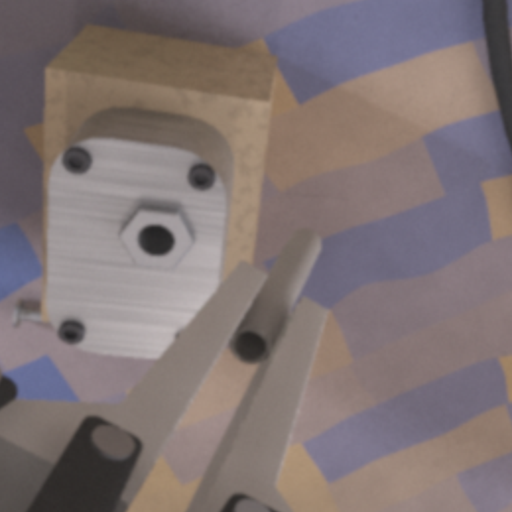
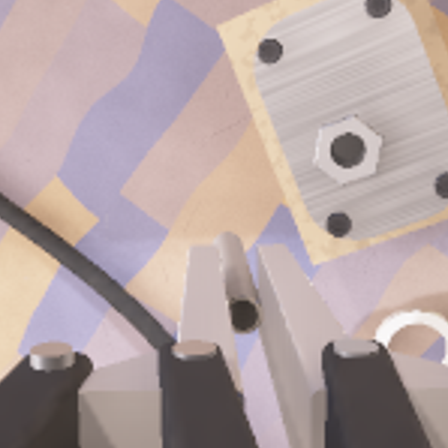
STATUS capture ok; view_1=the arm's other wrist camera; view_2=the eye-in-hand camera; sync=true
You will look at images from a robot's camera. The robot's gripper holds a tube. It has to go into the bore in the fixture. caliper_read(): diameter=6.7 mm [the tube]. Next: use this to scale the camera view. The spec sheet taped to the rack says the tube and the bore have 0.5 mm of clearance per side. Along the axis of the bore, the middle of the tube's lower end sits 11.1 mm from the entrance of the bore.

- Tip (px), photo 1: (305, 243)
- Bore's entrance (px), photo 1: (156, 240)
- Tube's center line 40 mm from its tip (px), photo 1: (260, 327)
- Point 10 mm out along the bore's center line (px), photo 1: (148, 262)
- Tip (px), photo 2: (227, 246)
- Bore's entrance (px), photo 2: (348, 150)
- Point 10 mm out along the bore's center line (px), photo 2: (347, 156)
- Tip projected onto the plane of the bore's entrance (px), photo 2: (234, 236)
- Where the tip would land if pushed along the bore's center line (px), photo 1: (306, 220)
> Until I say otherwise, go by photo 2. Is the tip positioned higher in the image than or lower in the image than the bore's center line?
Lower
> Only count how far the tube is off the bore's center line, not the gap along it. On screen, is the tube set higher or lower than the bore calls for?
lower
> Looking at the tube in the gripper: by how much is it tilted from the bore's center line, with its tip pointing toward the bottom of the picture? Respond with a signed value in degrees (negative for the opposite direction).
-0.5
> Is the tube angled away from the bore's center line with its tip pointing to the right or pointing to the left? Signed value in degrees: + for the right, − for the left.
-11.1
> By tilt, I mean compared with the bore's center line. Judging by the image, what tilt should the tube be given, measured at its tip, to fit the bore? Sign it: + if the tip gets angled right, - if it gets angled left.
11.1°
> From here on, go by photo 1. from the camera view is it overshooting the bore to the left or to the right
to the right
